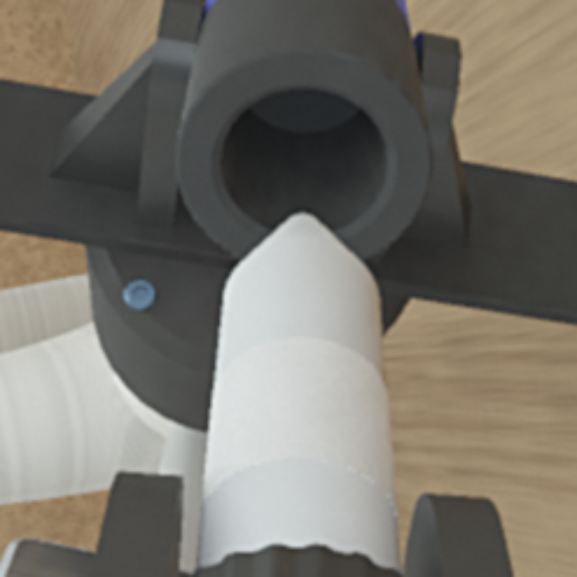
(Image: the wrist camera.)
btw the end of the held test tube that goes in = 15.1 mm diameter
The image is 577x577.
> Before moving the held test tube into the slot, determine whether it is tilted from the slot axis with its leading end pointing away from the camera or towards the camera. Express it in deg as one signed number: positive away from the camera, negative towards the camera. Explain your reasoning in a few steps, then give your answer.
Leading end at [302, 229]
30 mm back along its center line: [300, 419]
If it were straight, that would be at [300, 419]
The difference has a component of 0.0 px away from the camera
At about 8.63 px/mm, that's 0.0 / 8.63 = 0.0 mm
Its back end leans asin(0.0 / 30) = 0° that way
=> 0
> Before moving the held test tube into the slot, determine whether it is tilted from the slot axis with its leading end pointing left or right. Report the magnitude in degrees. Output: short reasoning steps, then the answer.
Leading end at [302, 229]
30 mm back along its center line: [300, 419]
If it were straight, that would be at [300, 419]
The difference has a component of 0.0 px right
At about 11.7 px/mm, that's 0.0 / 11.7 = 0.0 mm
Its back end leans asin(0.0 / 30) = 0° that way
=> 0 degrees
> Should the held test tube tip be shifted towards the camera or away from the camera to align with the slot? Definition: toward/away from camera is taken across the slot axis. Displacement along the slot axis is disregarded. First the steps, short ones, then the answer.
Leading end at [302, 229], slot at [304, 169]
Gap along the axis ≈ 2.7 mm
Pushed straight in, it lands at [302, 215]
Its miss has a component of 46.0 px away from the camera
Scale that way ≈ 8.02 px/mm
Offset = 46.0 / 8.02 = 5.7 mm
=> Towards
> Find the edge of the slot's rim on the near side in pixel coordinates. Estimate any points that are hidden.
[305, 92]
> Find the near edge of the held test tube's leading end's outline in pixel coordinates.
[302, 214]
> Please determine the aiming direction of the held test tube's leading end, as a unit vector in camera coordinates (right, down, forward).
[0.02, -0.61, 0.80]
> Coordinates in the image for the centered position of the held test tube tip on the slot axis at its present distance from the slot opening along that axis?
[303, 182]
